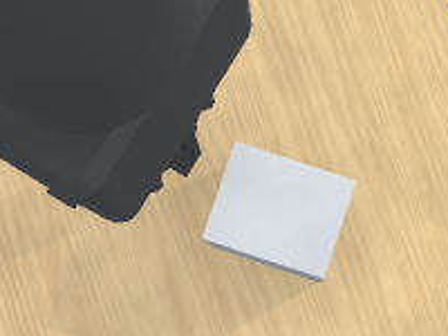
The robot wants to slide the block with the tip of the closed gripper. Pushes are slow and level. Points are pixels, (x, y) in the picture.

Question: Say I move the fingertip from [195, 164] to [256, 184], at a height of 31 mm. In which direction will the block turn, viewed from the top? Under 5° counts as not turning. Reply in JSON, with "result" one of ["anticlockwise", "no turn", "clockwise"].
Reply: {"result": "clockwise"}
